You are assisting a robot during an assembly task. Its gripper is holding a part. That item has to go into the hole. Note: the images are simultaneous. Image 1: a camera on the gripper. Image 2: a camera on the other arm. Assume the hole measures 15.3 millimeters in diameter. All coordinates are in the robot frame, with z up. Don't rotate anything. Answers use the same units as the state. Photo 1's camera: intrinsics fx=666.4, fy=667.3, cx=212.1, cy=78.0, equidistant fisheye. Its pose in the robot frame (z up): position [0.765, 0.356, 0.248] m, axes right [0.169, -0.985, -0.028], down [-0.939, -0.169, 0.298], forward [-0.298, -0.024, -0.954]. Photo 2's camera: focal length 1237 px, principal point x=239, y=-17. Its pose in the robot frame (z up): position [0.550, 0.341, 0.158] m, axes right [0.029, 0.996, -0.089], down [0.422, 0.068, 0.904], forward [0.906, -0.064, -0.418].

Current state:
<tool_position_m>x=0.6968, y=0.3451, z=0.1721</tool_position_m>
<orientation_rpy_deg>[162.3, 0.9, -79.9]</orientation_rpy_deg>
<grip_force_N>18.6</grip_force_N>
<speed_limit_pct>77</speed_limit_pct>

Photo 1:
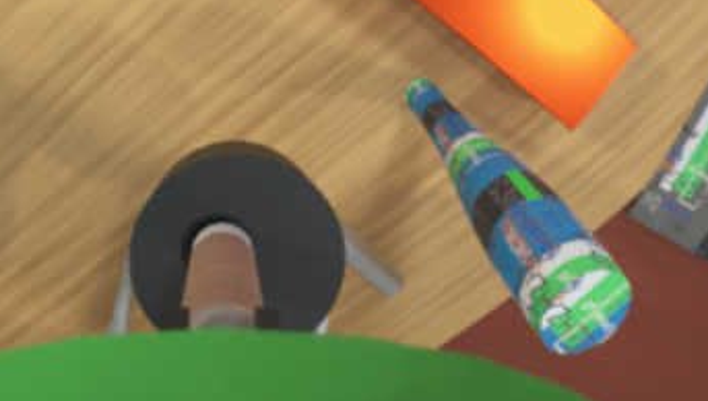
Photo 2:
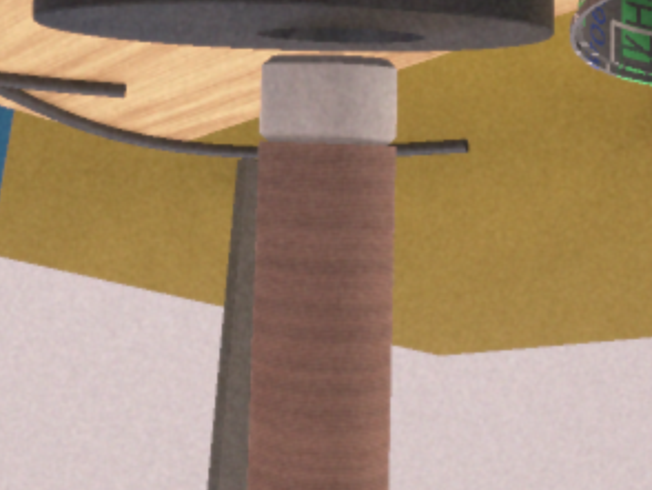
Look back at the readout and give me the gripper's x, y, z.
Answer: x=0.6968, y=0.3451, z=0.1721
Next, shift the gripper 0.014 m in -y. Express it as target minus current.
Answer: x=0.0000, y=-0.0140, z=0.0000
